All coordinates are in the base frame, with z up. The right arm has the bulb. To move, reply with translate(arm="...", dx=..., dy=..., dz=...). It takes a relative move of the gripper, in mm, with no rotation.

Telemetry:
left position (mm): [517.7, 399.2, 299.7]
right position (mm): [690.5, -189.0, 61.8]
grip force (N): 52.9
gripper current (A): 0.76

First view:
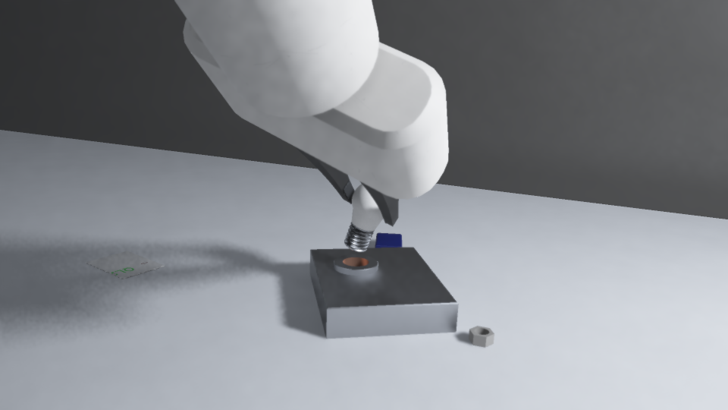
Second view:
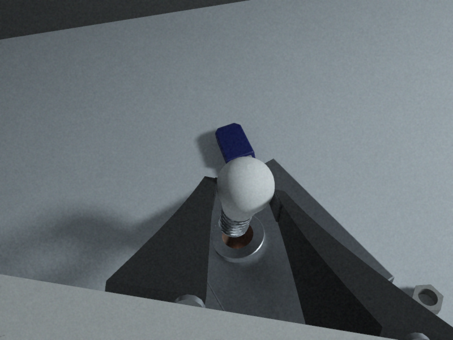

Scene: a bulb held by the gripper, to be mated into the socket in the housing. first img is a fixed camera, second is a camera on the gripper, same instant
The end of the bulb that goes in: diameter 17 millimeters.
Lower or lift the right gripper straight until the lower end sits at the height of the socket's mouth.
translate(arm="right", dx=0.0, dy=0.0, dz=-11.8)
